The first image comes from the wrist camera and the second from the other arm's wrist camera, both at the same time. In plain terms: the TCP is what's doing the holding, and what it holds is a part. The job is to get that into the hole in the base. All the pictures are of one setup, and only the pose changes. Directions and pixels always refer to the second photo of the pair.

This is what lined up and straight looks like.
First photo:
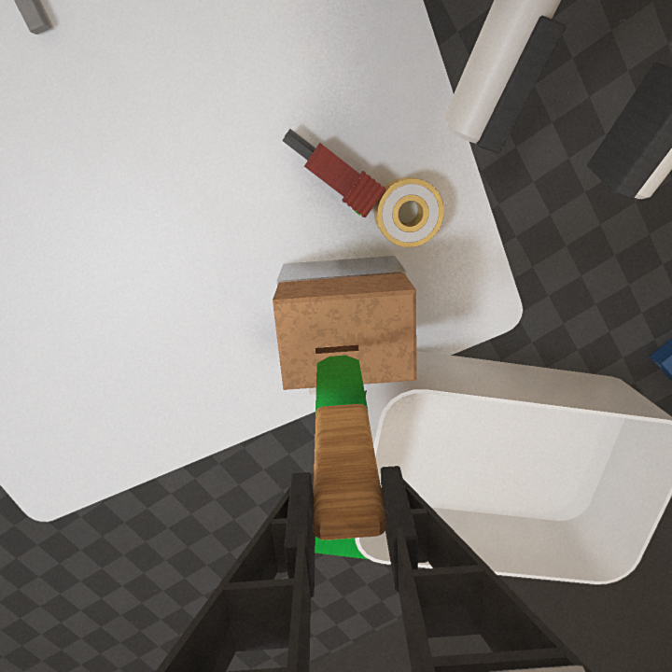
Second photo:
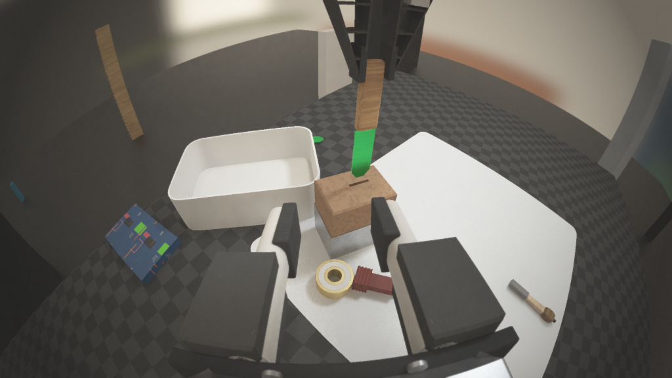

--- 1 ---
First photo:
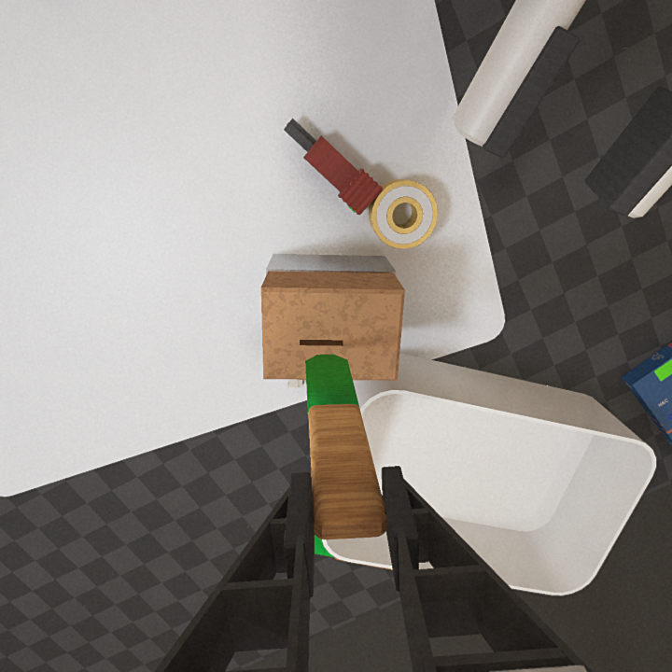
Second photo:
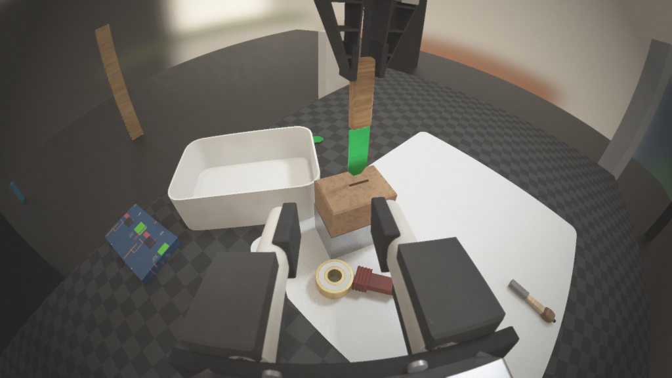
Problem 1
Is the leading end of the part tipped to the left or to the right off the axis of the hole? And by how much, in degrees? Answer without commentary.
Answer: 2° right
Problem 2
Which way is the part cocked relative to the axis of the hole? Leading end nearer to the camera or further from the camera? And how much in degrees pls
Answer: 1° further
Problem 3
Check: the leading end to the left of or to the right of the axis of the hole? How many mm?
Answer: 3.0 mm left
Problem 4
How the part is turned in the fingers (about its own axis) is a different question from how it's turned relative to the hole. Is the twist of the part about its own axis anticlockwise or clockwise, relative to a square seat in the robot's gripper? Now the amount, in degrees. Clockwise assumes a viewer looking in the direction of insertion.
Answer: 4° clockwise
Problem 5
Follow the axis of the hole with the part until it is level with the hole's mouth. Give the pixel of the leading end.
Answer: (356, 181)
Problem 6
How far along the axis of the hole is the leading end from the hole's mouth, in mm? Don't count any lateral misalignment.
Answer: 10.0 mm

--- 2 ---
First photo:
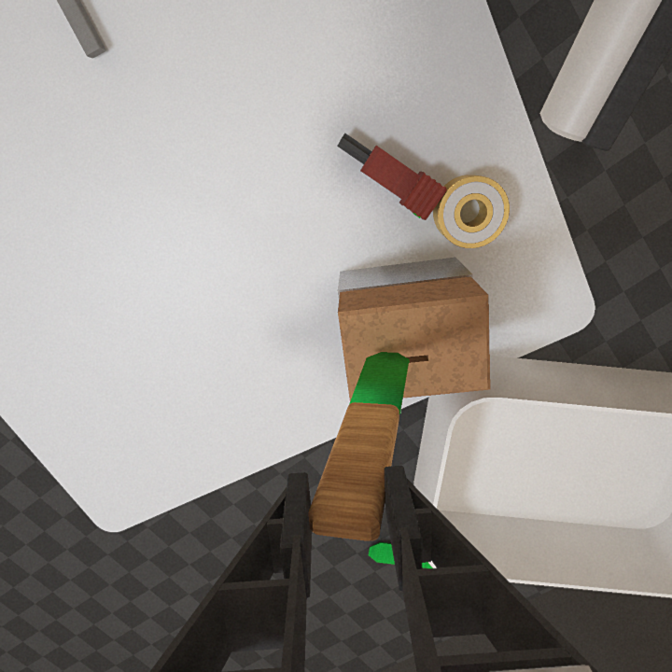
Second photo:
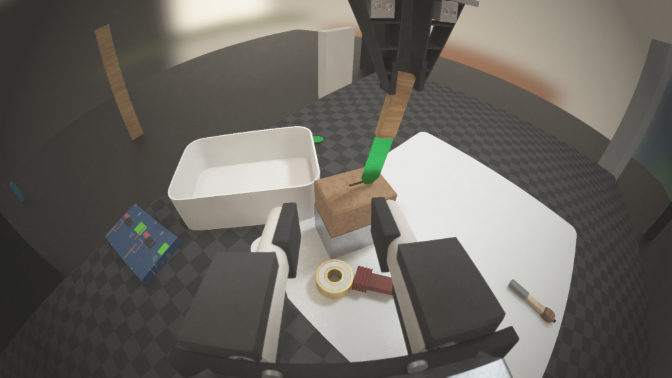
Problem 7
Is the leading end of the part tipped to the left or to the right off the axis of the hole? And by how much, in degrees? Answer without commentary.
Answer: 8° left
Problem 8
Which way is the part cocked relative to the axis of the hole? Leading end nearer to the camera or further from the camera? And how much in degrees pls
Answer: 5° nearer
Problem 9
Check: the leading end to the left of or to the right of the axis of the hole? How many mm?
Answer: 9.3 mm right
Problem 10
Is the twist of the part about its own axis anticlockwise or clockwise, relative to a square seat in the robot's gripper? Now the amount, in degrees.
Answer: 1° clockwise
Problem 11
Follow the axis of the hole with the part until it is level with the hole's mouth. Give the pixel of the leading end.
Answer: (367, 184)
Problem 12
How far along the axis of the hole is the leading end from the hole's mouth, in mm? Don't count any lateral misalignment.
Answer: 0.9 mm
